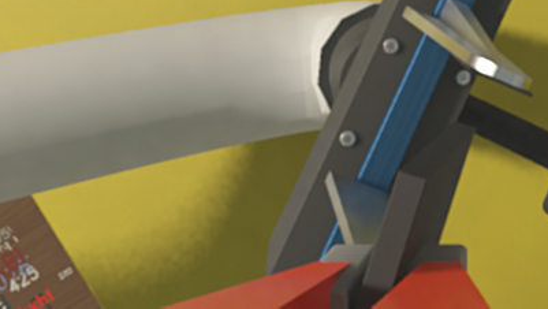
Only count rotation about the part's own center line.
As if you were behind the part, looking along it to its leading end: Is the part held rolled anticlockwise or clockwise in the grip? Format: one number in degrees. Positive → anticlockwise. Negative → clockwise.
-18
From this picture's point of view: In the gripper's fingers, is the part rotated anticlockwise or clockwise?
clockwise
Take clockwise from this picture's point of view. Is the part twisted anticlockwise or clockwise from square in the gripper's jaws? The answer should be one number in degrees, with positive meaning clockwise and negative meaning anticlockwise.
18
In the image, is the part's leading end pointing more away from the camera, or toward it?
away
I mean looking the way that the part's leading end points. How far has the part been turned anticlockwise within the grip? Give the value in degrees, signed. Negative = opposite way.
-18
